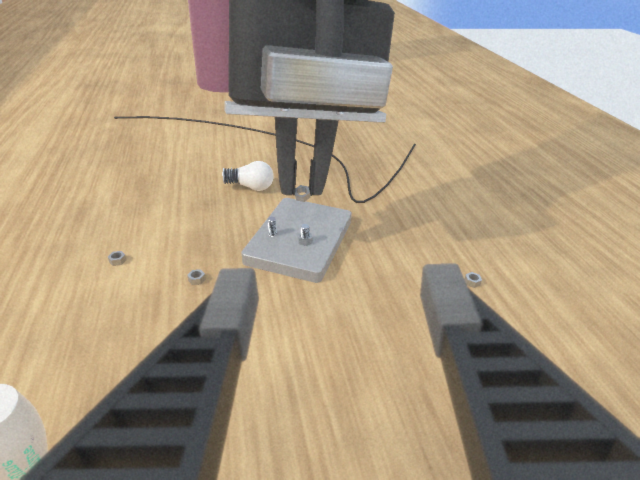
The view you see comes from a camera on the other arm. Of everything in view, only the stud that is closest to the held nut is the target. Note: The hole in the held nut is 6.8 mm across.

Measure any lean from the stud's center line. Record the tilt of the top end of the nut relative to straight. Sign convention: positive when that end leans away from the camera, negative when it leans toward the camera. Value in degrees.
-17°

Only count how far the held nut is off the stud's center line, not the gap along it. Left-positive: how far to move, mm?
-2.1 mm

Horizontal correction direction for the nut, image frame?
right
